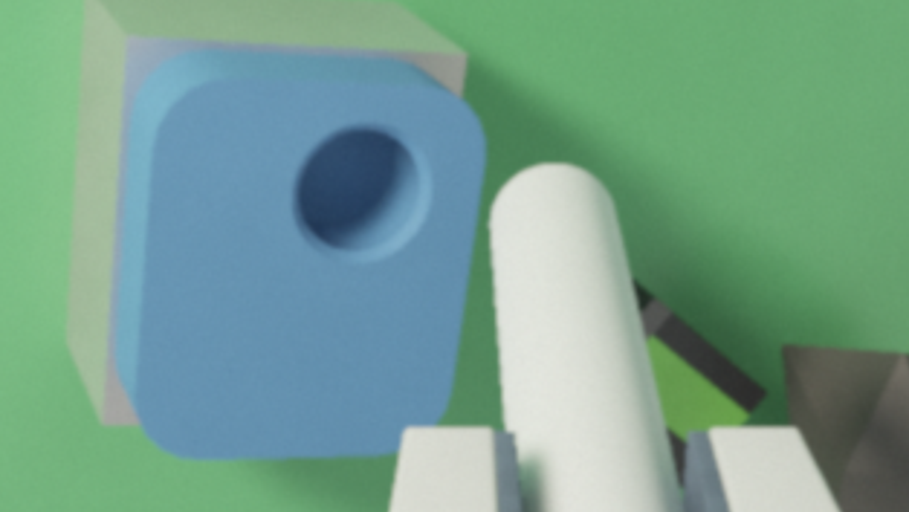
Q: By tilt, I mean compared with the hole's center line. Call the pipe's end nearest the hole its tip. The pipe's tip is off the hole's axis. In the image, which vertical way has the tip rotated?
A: Up
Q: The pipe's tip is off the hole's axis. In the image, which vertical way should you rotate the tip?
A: Down
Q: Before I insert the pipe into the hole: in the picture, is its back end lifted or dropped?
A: Dropped
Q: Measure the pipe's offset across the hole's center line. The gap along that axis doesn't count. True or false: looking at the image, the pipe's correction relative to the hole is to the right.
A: False
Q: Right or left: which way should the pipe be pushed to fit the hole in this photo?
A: It should be pushed to the left.
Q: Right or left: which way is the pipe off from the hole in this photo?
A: It's off to the right.
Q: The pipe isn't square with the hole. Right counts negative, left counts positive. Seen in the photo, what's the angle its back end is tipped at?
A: 19°
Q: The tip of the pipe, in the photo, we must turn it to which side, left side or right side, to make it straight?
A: left
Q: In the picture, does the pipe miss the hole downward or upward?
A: It misses upward in the picture.
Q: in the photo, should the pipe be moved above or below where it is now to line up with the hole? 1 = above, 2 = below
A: 2
